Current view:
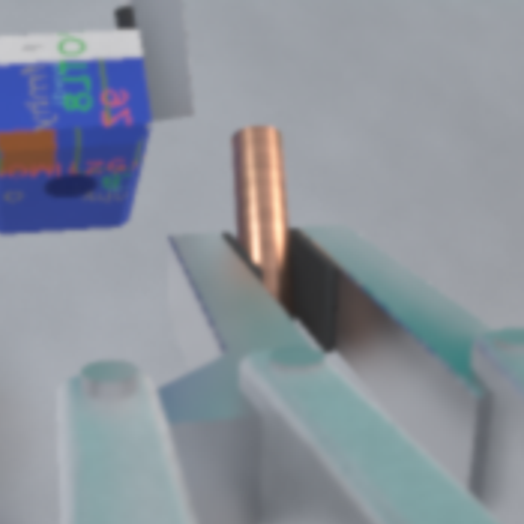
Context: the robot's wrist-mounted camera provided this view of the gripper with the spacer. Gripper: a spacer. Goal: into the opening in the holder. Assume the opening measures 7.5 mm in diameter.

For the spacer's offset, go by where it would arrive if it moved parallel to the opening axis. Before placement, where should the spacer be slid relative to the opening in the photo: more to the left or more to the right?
It should be slid more to the left.

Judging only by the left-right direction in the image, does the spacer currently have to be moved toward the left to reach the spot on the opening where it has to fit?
Yes

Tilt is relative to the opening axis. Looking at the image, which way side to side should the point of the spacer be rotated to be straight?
Left

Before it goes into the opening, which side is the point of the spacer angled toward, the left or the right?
It's angled toward the right.

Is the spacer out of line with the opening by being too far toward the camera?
Yes

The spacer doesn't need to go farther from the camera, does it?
Yes, it does.
